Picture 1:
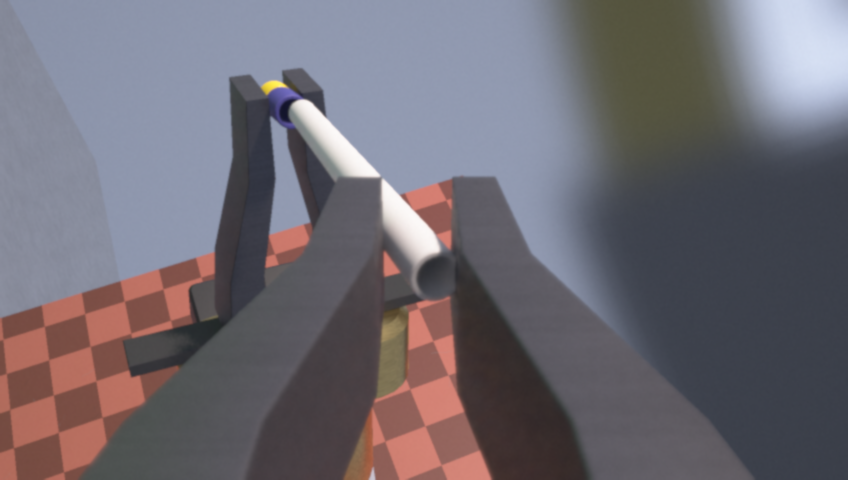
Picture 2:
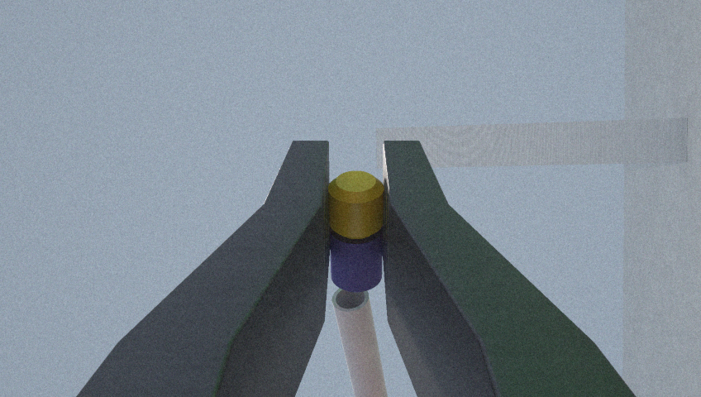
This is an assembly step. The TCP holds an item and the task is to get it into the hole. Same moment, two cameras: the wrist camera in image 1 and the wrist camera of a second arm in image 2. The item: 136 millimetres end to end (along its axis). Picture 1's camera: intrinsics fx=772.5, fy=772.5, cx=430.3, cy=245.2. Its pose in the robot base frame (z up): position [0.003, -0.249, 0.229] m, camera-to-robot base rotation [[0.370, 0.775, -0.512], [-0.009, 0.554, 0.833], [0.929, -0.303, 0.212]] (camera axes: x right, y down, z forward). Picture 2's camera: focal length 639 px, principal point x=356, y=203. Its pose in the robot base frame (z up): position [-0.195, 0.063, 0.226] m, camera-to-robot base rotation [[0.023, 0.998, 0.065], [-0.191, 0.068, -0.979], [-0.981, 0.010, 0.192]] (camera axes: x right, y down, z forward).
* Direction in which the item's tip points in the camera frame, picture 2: [-0.14, -0.78, -0.60]
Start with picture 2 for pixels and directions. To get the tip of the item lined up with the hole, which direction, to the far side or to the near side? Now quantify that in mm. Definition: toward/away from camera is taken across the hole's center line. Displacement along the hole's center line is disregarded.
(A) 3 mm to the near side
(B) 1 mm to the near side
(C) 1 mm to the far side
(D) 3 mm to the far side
B
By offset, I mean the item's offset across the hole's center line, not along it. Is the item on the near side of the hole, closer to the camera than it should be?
No
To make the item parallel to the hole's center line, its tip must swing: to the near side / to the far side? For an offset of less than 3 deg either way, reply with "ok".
Far side
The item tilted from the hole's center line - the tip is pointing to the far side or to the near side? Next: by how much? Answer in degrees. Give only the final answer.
Near side, 4 deg
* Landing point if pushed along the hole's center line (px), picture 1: x=296, y=108
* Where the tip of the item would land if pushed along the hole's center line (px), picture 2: x=350, y=273
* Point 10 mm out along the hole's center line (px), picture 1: x=301, y=119
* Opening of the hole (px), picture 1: x=292, y=112
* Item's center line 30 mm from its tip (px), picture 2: x=368, y=381
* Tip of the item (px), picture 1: x=302, y=113
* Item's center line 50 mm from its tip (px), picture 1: x=332, y=149
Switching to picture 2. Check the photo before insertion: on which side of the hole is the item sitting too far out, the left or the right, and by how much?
The left, 1 mm
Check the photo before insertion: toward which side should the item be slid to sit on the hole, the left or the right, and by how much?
The right, 1 mm
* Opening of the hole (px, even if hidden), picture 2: x=356, y=276
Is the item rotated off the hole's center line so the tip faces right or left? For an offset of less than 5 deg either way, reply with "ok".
Left
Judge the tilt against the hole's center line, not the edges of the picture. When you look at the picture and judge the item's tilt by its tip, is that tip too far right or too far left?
The tip is too far left.
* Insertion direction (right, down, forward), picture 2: [-0.01, -0.83, -0.55]
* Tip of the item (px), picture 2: x=350, y=297
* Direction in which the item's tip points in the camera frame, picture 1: [-0.30, -0.33, 0.90]
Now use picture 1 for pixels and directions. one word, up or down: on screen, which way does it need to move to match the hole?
down
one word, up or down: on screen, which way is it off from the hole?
up
